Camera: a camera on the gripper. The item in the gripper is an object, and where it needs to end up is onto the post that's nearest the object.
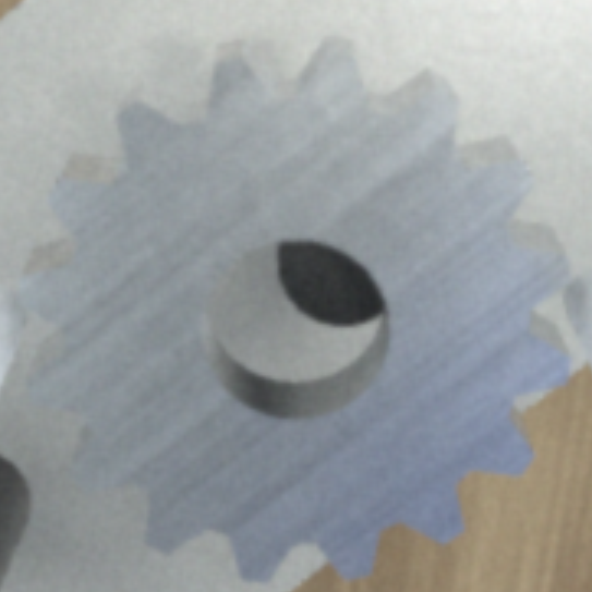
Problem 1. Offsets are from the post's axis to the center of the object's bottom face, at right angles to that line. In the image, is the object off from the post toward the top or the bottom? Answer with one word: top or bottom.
bottom
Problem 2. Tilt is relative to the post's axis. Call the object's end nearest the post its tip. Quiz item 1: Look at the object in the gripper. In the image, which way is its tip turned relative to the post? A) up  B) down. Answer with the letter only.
A
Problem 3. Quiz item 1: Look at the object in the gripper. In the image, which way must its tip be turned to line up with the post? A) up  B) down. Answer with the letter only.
B
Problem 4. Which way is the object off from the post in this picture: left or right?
left
